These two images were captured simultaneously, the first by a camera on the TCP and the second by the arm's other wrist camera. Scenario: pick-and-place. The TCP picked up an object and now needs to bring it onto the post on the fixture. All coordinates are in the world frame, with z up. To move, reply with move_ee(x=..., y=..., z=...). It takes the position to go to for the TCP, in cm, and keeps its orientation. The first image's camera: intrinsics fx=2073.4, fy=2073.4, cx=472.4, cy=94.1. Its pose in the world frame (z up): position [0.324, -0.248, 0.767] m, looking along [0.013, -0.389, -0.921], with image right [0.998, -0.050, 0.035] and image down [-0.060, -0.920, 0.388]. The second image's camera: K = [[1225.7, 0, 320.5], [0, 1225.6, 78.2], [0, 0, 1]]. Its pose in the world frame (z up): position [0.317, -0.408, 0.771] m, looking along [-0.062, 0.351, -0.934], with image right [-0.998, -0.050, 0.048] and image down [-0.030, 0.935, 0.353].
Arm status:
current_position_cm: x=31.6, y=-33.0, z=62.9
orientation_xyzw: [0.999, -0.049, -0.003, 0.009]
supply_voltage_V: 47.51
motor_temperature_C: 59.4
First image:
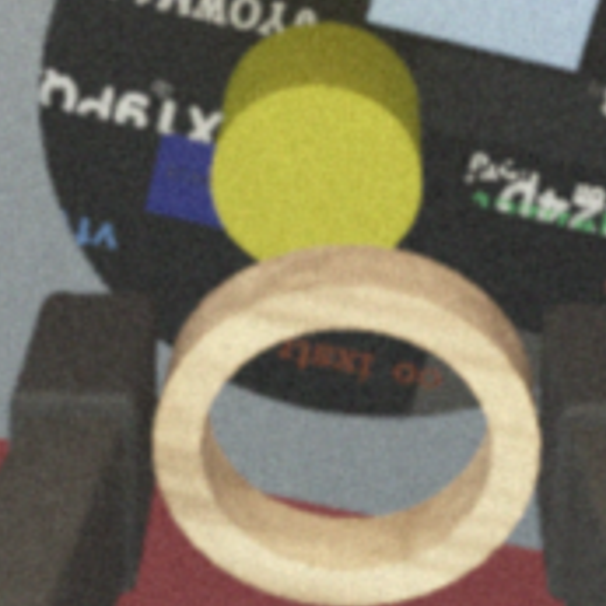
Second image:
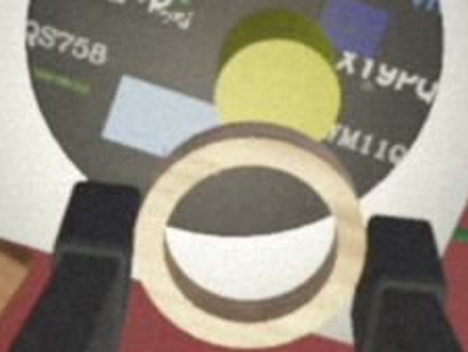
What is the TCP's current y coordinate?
-33.0
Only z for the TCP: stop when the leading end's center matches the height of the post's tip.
move_ee(x=31.6, y=-33.0, z=58.6)
